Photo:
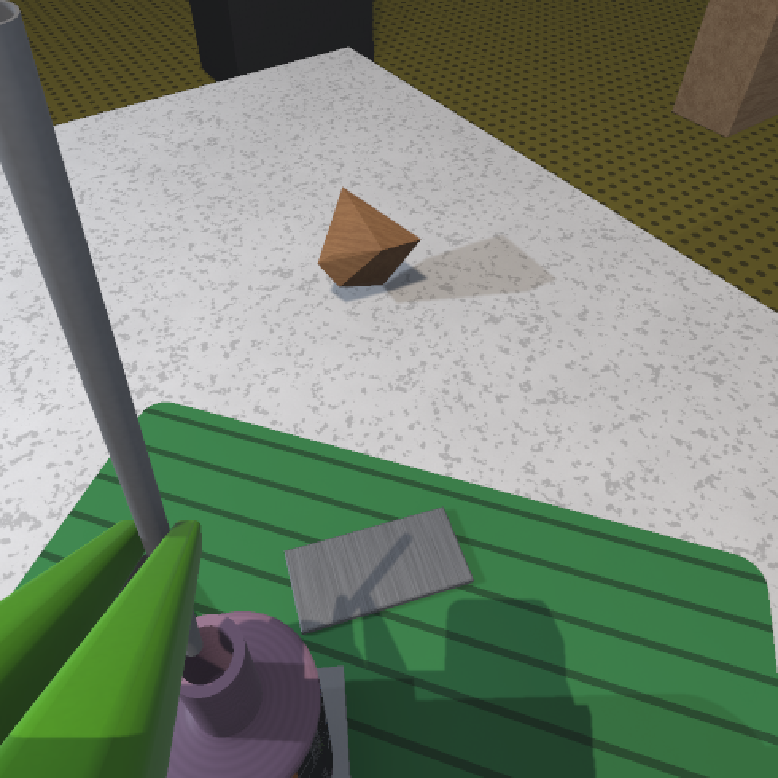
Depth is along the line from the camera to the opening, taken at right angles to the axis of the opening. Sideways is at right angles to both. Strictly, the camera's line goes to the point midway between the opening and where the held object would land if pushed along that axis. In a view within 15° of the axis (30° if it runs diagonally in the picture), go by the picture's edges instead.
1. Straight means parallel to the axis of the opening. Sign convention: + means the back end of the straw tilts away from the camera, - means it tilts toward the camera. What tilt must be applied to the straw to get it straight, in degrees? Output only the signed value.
+6

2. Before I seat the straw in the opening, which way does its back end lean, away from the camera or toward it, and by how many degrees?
Toward the camera, by 6 degrees.

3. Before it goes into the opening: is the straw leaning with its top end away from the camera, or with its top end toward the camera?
toward

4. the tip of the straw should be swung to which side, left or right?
right

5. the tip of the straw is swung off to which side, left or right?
left

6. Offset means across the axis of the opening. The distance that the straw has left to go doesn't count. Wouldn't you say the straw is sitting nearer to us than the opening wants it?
Yes

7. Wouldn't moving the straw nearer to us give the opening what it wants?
No

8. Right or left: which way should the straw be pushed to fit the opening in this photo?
It should be pushed to the right.
